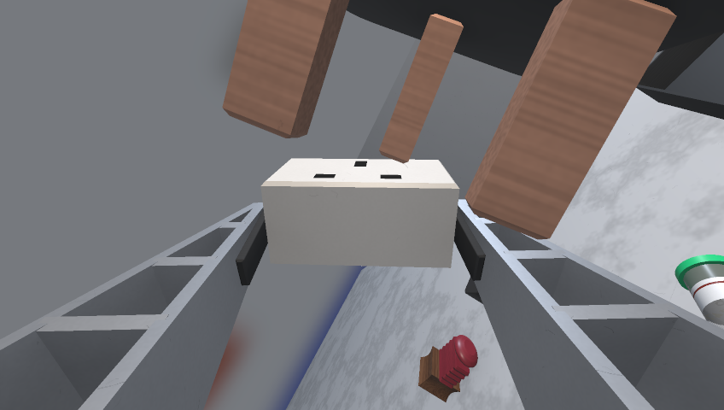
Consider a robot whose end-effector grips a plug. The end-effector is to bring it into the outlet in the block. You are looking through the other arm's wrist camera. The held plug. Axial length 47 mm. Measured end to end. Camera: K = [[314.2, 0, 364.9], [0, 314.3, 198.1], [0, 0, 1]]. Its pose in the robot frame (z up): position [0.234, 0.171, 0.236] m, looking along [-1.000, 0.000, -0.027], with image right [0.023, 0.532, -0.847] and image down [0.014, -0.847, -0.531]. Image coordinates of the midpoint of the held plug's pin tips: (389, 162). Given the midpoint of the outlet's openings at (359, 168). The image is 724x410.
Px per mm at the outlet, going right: 2.8
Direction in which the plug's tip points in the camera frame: [-0.35, 0.90, 0.25]
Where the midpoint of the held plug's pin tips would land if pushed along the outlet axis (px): (385, 309)
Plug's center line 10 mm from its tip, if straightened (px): (392, 69)

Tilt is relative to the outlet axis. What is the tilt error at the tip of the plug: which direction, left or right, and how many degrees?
Left, 20°

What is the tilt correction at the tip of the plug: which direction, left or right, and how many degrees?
Right, 20°

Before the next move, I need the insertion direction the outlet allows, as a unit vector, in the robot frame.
[-0.34, -0.79, -0.51]

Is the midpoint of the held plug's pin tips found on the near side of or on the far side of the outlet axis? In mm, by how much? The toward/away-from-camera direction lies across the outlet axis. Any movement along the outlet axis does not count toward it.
74 mm to the near side

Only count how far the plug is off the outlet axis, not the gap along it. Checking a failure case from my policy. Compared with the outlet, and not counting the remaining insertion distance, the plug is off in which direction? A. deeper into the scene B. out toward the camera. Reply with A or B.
B

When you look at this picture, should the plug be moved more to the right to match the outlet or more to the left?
left

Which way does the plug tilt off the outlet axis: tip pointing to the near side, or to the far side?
Near side

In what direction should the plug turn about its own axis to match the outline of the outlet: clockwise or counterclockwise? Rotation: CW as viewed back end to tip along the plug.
Counterclockwise
